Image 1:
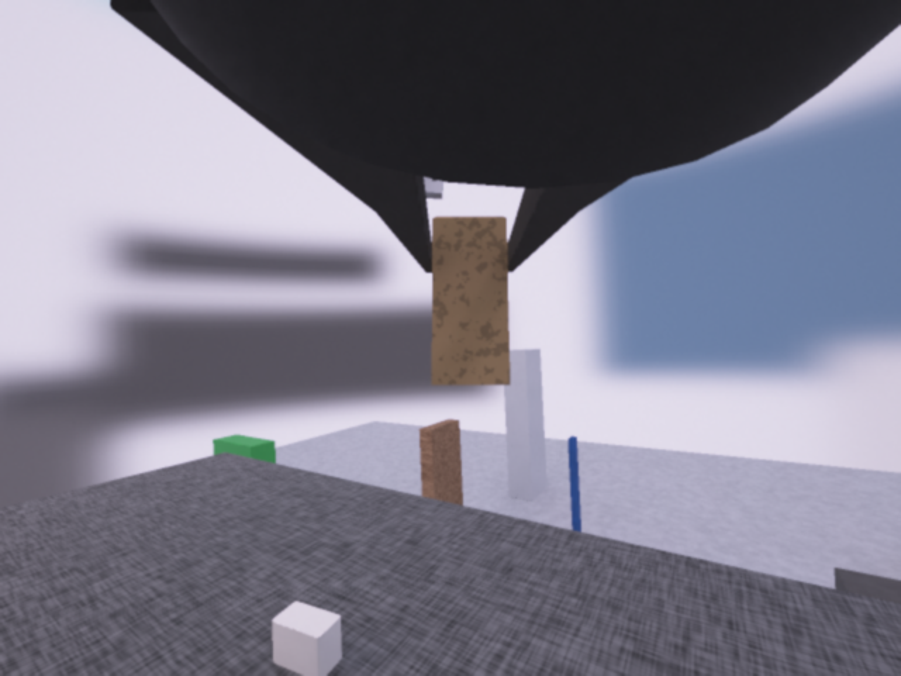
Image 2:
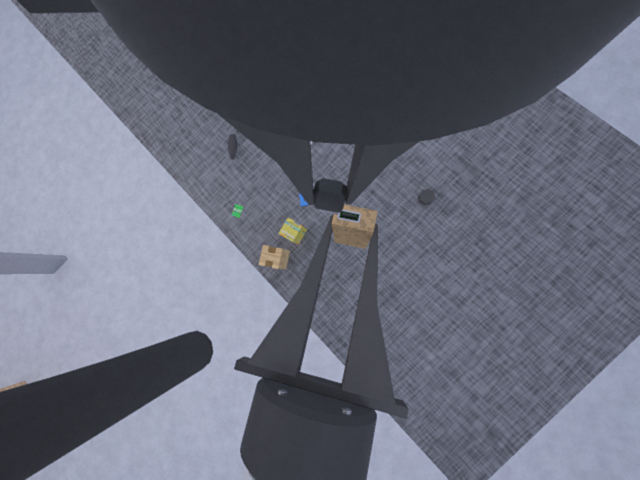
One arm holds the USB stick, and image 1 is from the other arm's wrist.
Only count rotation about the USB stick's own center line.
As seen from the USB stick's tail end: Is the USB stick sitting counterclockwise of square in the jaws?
No

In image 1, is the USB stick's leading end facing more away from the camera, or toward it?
Toward

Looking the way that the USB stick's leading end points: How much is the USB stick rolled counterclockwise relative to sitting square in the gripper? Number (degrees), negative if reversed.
-12.2

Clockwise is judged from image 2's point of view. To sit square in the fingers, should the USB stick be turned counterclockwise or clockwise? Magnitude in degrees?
Counterclockwise, 12.2°

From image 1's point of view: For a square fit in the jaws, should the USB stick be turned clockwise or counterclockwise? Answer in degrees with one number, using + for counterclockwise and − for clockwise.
-12.2
